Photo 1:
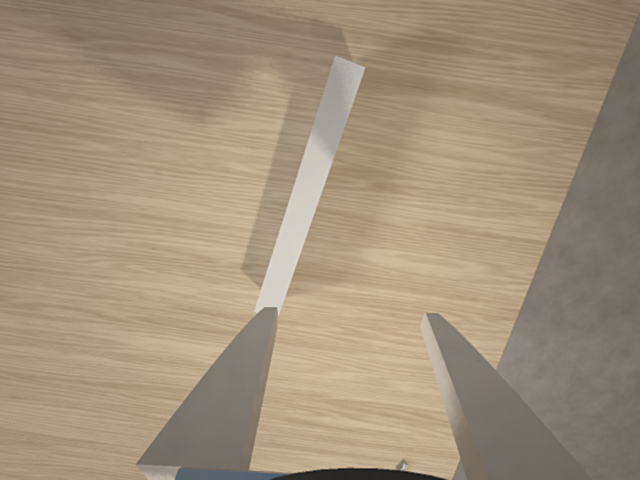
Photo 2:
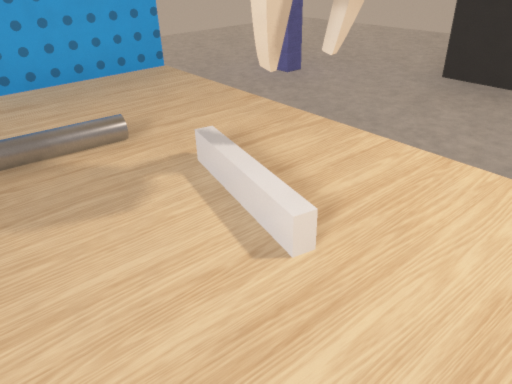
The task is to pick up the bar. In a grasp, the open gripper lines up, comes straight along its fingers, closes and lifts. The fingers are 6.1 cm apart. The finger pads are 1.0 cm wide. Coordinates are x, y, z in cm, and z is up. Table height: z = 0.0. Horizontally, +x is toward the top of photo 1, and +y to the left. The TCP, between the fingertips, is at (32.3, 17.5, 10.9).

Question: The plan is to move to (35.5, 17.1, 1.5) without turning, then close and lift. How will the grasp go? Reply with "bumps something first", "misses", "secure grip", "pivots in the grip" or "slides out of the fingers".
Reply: bumps something first

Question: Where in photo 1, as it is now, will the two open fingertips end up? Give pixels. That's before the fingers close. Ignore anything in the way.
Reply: (304, 201) and (391, 203)
